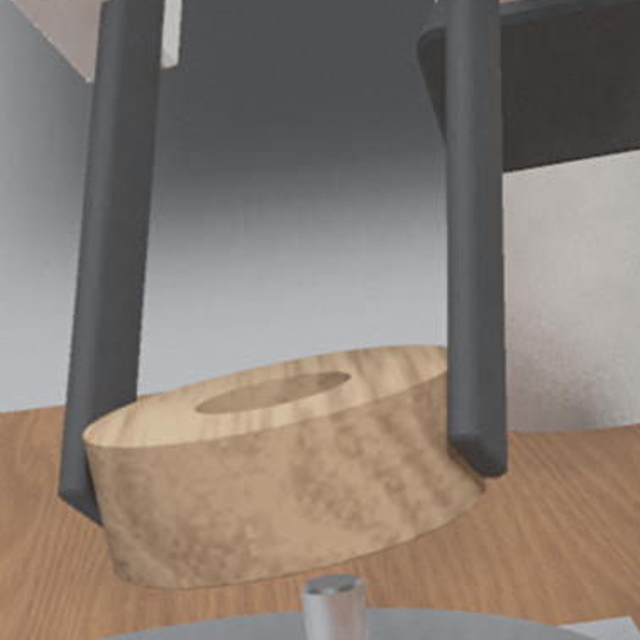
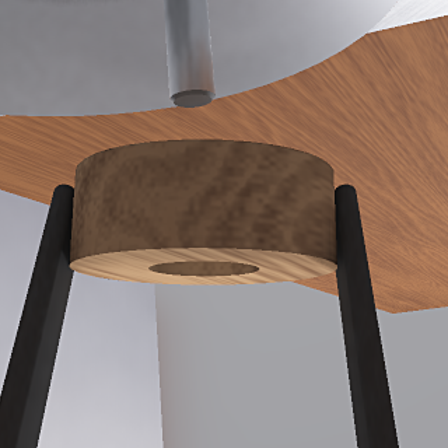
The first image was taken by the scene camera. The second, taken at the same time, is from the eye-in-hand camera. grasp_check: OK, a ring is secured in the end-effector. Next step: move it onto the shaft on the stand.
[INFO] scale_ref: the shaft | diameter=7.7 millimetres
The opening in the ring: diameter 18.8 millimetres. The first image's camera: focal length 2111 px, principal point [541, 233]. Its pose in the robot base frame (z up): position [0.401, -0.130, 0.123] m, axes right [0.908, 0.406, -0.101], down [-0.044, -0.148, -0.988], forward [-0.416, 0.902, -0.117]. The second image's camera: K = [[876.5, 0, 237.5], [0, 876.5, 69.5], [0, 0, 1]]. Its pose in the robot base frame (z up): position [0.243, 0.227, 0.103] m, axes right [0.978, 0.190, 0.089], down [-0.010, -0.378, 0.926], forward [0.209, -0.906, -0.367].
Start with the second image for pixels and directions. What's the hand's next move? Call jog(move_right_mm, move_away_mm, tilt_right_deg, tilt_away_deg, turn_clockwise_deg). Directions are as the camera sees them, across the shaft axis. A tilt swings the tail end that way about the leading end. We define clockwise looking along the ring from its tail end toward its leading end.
jog(-1.2, -10.5, 5, -1, 0)
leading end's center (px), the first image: [301, 526]
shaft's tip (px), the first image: [331, 581]
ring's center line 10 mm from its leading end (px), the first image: [284, 445]
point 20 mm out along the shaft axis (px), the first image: [313, 423]
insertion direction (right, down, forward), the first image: [0.10, 0.99, 0.12]
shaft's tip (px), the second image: [192, 101]
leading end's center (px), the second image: [205, 173]
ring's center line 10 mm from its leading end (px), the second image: [204, 230]
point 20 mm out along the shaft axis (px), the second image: [201, 218]
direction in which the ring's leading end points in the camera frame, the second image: [0.00, -0.94, 0.35]
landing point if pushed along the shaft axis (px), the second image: [201, 120]
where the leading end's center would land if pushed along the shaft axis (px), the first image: [311, 606]
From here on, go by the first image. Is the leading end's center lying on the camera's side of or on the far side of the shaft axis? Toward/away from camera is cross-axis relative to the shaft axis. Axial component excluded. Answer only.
camera's side
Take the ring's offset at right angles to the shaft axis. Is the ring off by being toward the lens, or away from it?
Toward the lens, 10 mm.
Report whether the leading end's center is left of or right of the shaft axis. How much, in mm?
3 mm left
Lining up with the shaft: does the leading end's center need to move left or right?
right
